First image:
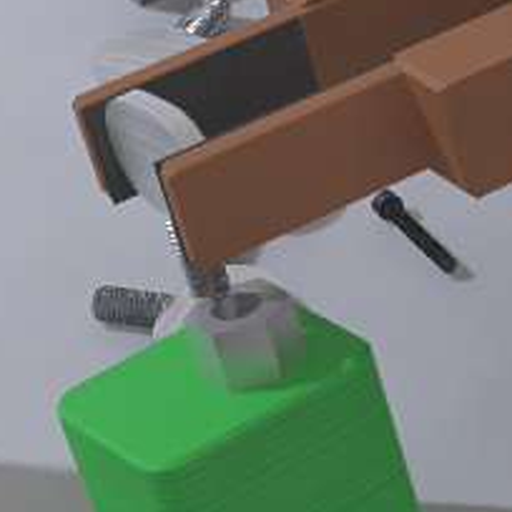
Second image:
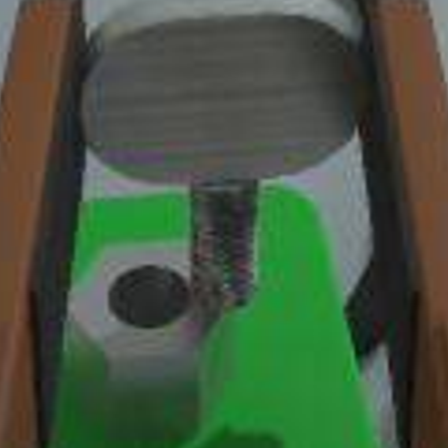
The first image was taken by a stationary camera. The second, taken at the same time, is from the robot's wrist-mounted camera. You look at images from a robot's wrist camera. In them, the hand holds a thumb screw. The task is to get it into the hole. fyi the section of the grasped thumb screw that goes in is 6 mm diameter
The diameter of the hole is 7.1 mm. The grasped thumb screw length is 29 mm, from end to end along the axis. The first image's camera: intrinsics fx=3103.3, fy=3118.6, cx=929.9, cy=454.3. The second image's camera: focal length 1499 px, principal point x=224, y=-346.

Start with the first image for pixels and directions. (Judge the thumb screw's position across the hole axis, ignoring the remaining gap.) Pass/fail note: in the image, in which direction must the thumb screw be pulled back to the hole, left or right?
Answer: Right
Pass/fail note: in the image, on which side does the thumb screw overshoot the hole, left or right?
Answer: Left
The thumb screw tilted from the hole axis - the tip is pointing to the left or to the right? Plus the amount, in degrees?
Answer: 0 deg
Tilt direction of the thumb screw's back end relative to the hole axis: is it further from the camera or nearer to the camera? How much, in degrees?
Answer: 0 deg
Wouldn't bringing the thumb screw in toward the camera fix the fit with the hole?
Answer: Yes
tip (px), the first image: x=210, y=291
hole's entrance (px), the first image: x=236, y=305
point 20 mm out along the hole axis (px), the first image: x=194, y=177
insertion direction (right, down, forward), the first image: [0.15, 0.82, 0.55]
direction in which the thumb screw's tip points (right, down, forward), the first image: [0.15, 0.82, 0.55]
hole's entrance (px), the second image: x=149, y=296
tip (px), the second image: x=223, y=287
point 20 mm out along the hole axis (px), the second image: x=144, y=104
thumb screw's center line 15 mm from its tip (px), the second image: x=223, y=145
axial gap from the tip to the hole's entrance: 0 mm
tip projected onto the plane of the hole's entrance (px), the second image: x=223, y=288
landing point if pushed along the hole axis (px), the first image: x=210, y=292
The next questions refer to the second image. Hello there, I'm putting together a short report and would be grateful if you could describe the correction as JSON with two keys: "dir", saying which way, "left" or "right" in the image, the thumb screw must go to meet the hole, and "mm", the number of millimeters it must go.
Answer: {"dir": "left", "mm": 6}
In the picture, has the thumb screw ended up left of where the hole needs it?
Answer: No
